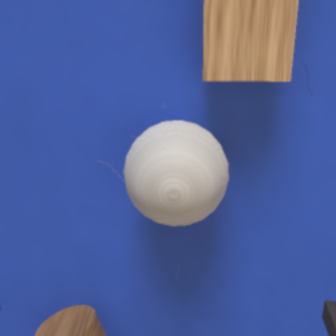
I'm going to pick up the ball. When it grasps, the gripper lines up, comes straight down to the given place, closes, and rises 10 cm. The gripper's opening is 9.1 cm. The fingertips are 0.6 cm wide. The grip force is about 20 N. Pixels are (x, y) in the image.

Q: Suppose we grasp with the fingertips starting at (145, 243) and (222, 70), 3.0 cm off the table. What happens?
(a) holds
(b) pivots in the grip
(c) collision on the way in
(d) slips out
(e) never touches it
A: a
